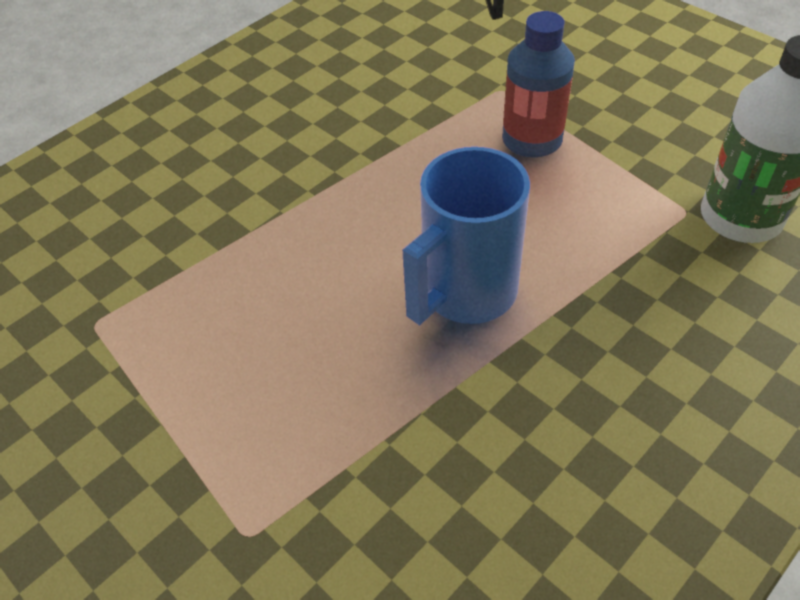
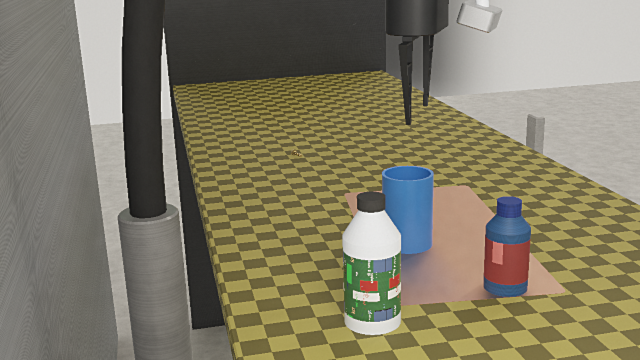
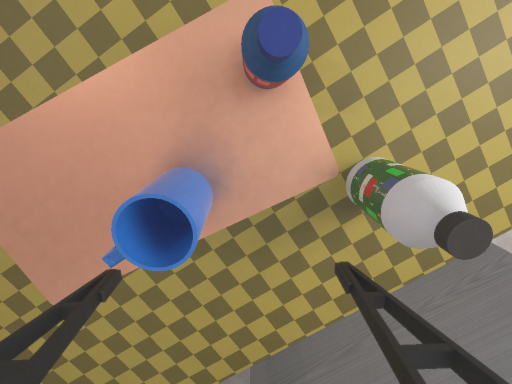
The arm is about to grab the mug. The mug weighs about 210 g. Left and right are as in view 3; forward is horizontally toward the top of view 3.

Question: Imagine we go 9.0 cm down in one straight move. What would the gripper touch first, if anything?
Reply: Nothing
